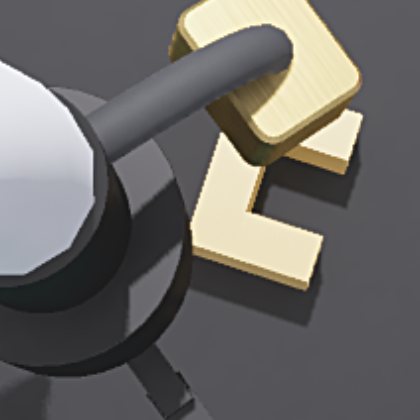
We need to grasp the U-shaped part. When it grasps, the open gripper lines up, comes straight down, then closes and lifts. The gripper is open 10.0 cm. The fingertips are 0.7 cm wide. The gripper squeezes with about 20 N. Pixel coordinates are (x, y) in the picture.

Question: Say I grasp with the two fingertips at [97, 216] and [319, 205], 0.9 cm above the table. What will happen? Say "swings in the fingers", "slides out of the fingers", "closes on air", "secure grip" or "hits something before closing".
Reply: secure grip
